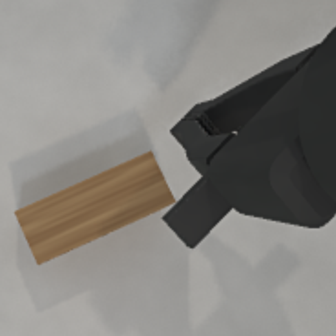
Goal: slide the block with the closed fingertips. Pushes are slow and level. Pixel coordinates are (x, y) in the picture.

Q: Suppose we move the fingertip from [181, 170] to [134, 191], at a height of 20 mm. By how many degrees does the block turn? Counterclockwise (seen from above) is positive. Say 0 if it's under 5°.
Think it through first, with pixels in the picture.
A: In the picture, it goes mostly left.
The center of mass is at [91, 210].
The push's line passes through the center of mass.
Pushing left, through the center of mass, slides it with almost no turn.
Answer: 0
